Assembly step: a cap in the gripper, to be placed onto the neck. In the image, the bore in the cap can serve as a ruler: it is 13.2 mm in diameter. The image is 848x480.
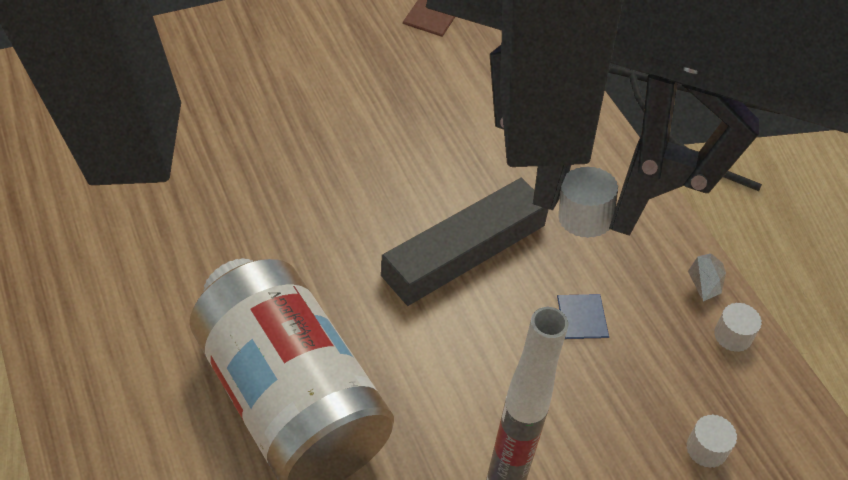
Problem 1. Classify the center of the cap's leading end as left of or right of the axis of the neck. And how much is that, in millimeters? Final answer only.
right, 2.2 mm
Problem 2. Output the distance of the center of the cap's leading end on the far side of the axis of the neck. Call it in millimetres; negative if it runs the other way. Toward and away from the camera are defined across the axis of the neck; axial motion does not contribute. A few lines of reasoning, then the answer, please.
Bottom at (586, 217), neck at (549, 321)
Gap along the axis ≈ 9.9 mm
Pushed straight on, it lands at (580, 236)
Its miss has a component of 90.4 px farther from the camera
Scale that way ≈ 2.47 px/mm
Offset = 90.4 / 2.47 = 36.6 mm
Answer: 36.6
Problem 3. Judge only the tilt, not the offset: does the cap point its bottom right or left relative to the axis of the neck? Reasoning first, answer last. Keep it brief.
Bottom at (586, 217)
10 mm back along its center line: (588, 195)
If it were straight, that would be at (592, 197)
The difference has a component of 4.1 px left
At about 3.19 px/mm, that's 4.1 / 3.19 = 1.3 mm
Its rear end leans asin(1.3 / 10) = 7° that way, so its bottom points right
Answer: right
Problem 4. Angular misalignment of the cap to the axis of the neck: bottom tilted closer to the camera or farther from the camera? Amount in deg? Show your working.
Bottom at (586, 217)
10 mm back along its center line: (588, 195)
If it were straight, that would be at (592, 197)
The difference has a component of 1.5 px farther from the camera
At about 2.35 px/mm, that's 1.5 / 2.35 = 0.6 mm
Its rear end leans asin(0.6 / 10) = 3° that way, so its bottom points closer to the camera
Answer: closer, 3°
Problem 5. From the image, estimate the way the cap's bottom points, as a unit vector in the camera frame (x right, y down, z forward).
[0.05, 0.69, 0.72]
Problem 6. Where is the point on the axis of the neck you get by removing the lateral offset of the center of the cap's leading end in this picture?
(554, 303)
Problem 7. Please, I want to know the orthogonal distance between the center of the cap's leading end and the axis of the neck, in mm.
36.7 mm
